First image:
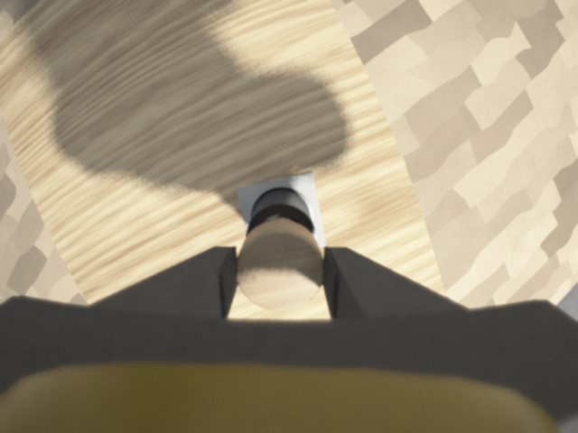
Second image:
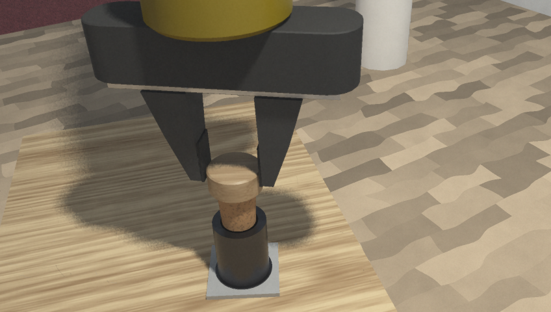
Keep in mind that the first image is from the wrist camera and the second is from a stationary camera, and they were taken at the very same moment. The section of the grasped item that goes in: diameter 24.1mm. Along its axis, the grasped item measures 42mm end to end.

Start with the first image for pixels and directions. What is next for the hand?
It's lined up and straight, so slide it straight in.
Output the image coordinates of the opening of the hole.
(281, 238)
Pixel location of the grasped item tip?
(280, 239)
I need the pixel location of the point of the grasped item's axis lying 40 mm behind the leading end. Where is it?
(280, 271)
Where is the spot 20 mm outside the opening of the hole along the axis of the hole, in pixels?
(280, 252)
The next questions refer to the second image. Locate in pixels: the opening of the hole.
(239, 220)
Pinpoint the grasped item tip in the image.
(239, 220)
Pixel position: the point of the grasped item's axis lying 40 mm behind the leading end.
(234, 169)
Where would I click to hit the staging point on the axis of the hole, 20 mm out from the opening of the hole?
(236, 195)
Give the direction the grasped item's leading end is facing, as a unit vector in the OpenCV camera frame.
[0.02, 0.83, 0.56]
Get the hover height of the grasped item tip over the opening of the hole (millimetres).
0.2 mm
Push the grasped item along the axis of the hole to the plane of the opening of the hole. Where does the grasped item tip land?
(239, 220)
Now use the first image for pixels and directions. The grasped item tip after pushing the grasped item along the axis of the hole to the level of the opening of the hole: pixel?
(280, 239)
